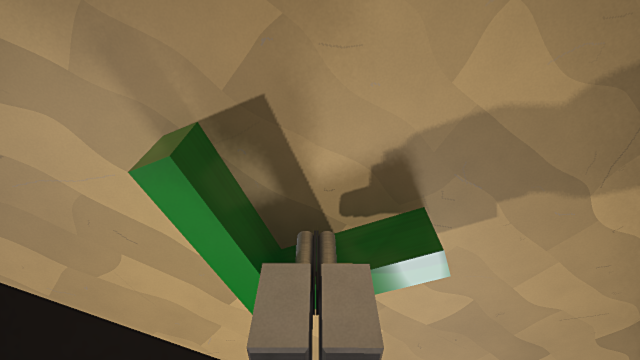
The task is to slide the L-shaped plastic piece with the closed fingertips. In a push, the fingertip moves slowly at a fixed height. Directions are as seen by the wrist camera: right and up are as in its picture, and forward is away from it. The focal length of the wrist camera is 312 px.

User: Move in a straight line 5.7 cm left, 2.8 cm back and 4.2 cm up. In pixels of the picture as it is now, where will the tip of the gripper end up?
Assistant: (157, 142)

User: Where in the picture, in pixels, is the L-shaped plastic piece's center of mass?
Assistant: (290, 245)

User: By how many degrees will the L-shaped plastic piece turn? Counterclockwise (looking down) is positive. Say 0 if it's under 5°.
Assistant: 12
